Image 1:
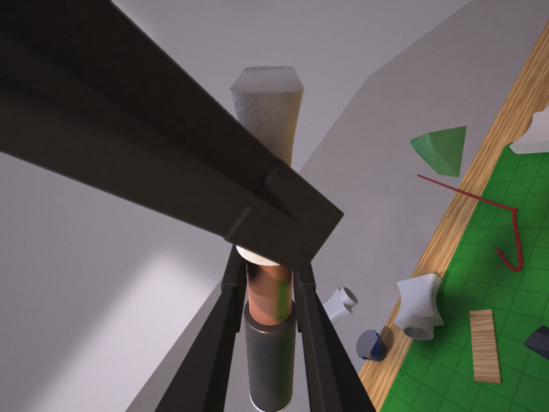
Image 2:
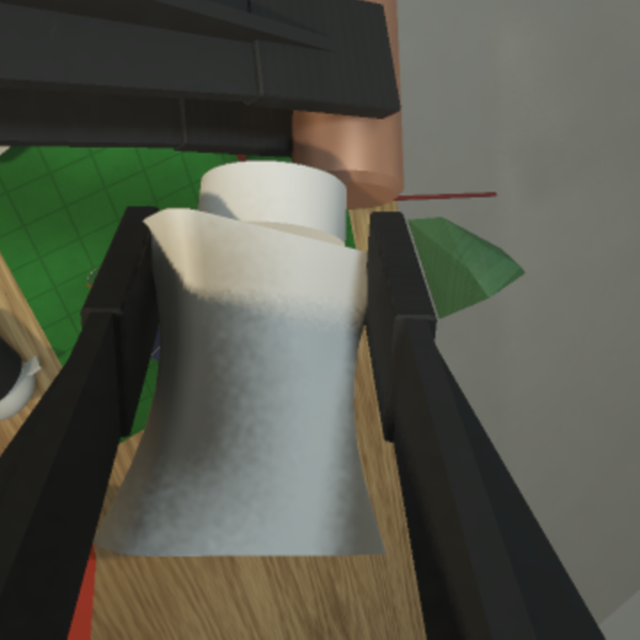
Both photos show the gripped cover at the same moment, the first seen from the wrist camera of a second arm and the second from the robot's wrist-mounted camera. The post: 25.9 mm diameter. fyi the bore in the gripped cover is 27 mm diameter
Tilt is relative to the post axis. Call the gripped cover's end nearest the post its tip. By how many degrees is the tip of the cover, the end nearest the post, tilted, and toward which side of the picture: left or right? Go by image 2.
2° to the right

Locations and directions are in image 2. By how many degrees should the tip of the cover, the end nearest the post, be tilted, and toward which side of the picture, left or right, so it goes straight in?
2° to the left

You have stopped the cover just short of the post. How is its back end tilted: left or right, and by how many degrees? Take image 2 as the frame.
Left, 2°

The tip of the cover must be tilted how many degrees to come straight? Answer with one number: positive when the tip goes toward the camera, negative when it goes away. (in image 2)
+2°

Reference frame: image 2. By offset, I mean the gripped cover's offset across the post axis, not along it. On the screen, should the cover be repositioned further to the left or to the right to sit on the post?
It should be repositioned further to the right.

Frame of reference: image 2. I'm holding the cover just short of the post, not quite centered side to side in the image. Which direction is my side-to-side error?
Leftward.

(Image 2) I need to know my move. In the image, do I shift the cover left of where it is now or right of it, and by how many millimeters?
Right of it, 16.3 mm

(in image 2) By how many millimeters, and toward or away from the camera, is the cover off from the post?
10.0 mm toward the camera.

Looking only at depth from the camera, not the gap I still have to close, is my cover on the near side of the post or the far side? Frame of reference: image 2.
It's on the near side.
